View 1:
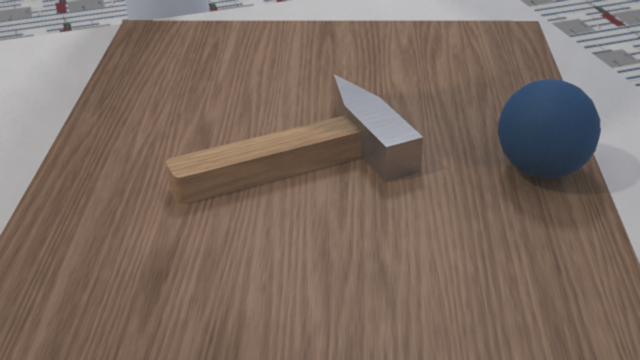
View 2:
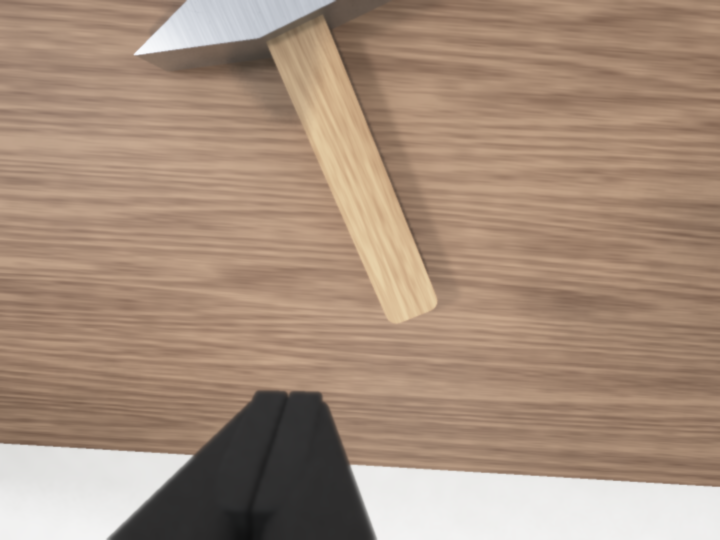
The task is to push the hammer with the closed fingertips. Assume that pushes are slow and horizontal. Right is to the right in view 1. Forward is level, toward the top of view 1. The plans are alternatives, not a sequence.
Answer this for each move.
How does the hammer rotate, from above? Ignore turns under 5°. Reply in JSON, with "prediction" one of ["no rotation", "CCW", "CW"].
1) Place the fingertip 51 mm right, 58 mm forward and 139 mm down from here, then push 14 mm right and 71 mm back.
{"prediction": "CCW"}
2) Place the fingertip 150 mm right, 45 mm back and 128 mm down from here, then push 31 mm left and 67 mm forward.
{"prediction": "no rotation"}
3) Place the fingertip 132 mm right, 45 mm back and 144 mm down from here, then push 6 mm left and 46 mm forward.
{"prediction": "CCW"}
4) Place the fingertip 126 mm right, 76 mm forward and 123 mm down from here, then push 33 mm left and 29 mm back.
{"prediction": "CCW"}
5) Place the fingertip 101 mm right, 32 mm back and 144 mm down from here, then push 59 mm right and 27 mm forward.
{"prediction": "CCW"}
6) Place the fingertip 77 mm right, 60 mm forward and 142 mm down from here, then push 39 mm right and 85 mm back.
{"prediction": "CCW"}
